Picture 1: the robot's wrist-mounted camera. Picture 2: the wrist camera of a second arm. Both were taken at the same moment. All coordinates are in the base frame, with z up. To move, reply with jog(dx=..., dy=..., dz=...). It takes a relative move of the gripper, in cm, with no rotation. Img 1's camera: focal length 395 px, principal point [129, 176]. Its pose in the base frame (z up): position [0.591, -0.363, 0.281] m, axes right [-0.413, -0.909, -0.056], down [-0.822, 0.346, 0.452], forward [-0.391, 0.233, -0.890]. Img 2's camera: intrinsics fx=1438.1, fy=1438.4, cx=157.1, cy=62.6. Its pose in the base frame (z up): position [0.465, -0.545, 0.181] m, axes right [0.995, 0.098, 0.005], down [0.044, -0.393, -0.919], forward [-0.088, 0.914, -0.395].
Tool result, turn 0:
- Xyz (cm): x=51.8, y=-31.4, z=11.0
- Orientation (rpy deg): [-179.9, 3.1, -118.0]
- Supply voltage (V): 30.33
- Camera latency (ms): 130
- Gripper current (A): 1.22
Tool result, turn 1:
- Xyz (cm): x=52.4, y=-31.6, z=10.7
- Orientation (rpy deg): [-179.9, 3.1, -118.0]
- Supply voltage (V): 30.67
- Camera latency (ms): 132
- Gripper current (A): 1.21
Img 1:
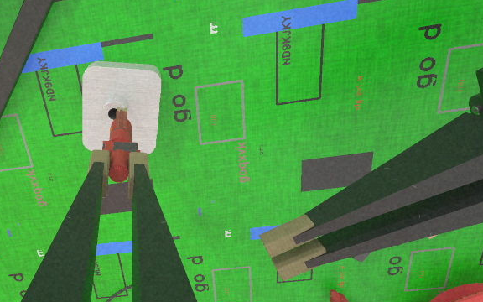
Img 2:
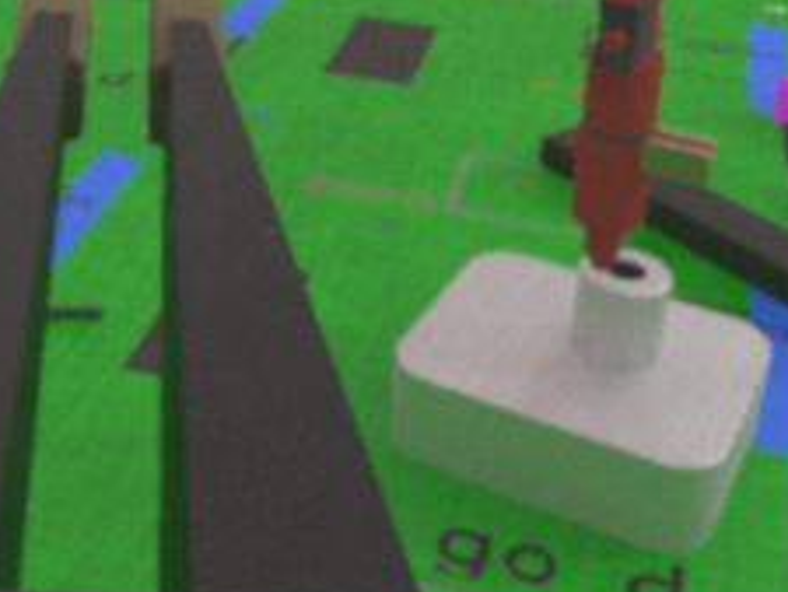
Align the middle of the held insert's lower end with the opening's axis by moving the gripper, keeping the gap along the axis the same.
jog(dx=0.5, dy=0.3, dz=0.0)
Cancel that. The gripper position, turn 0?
x=51.8, y=-31.4, z=11.0
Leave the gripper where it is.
jog(dx=0.0, dy=0.0, dz=0.0)
